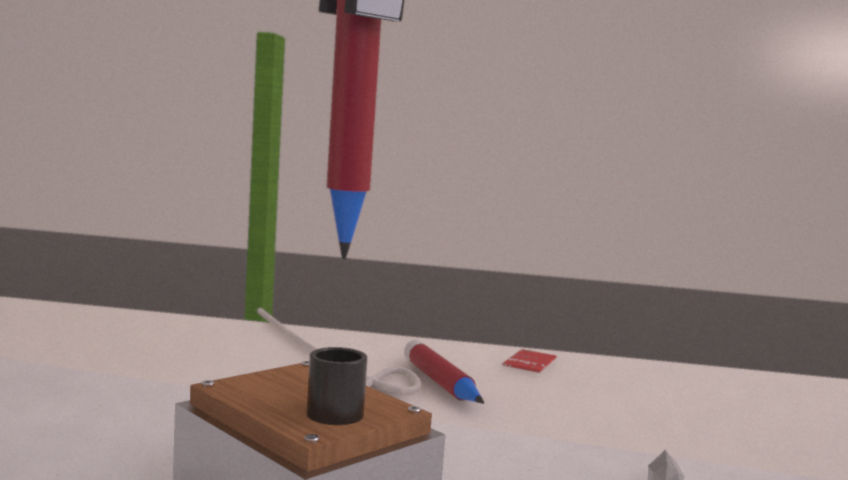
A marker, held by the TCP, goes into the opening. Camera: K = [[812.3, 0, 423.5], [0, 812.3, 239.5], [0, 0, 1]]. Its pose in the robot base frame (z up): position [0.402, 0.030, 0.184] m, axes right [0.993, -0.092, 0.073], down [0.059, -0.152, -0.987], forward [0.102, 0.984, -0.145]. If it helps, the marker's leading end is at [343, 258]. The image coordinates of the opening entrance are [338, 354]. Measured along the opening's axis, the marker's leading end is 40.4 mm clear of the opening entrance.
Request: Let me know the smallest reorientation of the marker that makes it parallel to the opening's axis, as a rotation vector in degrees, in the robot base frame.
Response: [0, 0, 0]

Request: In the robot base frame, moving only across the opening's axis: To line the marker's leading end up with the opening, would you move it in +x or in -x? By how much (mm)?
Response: +x, 0.3 mm

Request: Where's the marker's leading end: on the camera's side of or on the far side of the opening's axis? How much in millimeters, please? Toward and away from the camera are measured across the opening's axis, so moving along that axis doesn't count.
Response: camera's side, 0.1 mm

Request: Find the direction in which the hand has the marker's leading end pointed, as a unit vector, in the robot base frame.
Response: [0.00, 0.00, -1.00]

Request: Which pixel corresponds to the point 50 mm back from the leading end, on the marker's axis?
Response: [351, 134]

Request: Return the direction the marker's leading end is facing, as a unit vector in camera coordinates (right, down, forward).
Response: [-0.08, 0.99, 0.15]

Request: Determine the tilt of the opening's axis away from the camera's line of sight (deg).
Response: 73°

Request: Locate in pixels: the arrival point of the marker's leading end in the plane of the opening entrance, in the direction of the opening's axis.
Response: [338, 354]
